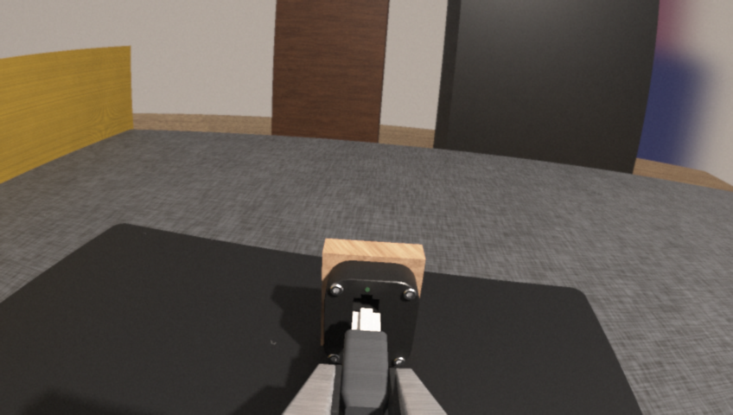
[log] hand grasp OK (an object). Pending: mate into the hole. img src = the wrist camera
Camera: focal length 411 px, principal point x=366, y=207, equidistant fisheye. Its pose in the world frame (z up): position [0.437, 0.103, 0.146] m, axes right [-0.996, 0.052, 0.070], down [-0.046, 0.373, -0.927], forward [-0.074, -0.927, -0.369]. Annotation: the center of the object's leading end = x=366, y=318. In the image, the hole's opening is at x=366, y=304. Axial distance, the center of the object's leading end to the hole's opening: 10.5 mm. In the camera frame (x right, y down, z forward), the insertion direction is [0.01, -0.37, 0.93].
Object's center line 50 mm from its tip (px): x=363, y=404
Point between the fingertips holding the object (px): x=364, y=378
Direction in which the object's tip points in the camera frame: [0.01, -0.37, 0.93]
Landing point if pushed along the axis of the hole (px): x=366, y=304
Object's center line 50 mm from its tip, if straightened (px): x=364, y=404

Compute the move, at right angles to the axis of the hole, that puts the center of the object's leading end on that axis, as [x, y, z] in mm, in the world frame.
[0.1, 0.0, 0.0]

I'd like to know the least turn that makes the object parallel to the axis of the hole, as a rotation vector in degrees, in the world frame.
[0, 0, 0]

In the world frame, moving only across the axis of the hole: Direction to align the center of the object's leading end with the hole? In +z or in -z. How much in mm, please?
0.0 mm

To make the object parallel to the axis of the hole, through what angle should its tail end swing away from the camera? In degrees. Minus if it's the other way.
0.1

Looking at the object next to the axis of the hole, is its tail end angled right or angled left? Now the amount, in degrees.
Left, 0.4°
